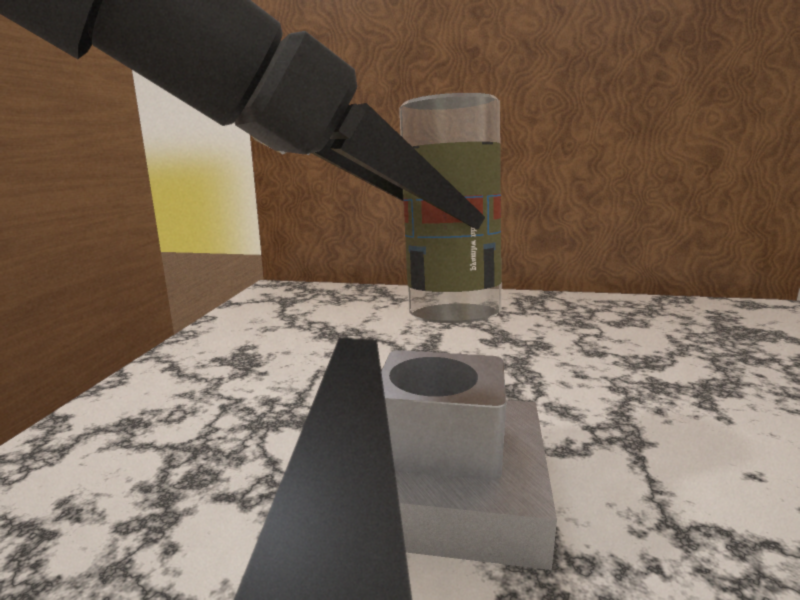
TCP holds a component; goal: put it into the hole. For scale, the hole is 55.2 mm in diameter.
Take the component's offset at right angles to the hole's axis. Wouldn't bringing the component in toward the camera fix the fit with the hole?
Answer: No
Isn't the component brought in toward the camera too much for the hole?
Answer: Yes
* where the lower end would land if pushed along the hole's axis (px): (452,378)
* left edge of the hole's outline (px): (389,373)
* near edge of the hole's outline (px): (432,396)
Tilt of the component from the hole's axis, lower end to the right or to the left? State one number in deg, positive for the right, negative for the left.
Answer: 3
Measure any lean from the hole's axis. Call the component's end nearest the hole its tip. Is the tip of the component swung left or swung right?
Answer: It's swung right.
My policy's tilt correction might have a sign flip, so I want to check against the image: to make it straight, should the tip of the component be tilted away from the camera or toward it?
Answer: The tip should be tilted away from the camera.
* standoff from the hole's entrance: 43 mm
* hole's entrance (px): (433,375)
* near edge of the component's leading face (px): (455,323)
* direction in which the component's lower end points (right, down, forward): [0.05, 0.98, 0.21]
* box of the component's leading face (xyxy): [412, 303, 497, 323]
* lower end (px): (454,312)
